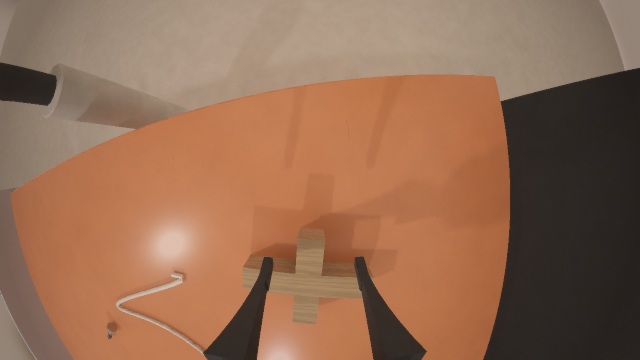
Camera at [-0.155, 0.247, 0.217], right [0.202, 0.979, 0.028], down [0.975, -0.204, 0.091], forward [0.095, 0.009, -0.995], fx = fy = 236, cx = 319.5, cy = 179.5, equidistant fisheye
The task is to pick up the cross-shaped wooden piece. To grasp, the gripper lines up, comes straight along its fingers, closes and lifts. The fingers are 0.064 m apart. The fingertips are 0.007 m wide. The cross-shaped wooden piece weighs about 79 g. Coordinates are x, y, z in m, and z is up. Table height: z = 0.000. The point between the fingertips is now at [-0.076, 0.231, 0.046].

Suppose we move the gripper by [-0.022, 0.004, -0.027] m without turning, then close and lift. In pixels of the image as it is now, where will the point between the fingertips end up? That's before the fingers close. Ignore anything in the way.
[312, 225]

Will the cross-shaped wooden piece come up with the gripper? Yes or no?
No

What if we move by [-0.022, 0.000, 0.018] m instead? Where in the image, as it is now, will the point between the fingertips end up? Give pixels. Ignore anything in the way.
[307, 245]

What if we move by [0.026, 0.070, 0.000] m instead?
[402, 270]

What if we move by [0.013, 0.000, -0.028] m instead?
[316, 261]
